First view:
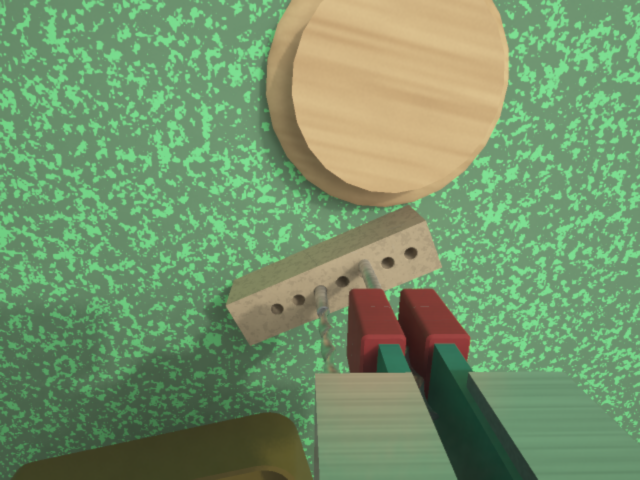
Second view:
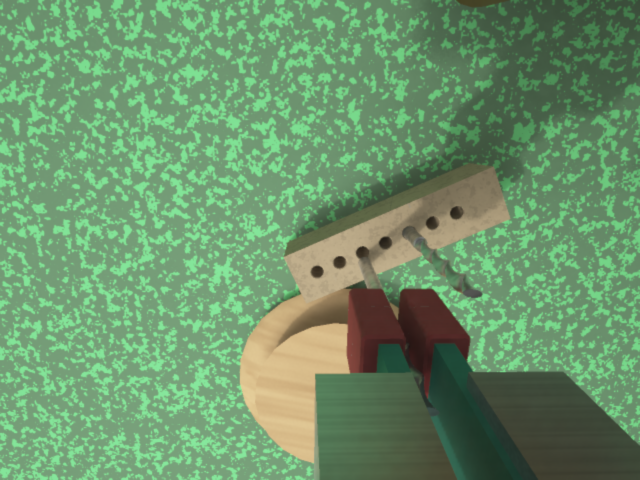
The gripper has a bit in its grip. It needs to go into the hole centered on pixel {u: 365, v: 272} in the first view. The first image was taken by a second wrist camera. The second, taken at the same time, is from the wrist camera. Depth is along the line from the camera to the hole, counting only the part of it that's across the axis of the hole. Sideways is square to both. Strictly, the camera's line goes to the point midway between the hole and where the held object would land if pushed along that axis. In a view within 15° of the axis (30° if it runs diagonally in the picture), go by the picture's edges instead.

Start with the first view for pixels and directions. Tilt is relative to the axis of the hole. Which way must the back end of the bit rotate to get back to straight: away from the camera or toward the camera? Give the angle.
Away from the camera, 3°
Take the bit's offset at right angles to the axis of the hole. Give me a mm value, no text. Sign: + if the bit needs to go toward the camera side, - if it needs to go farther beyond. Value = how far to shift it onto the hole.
-3
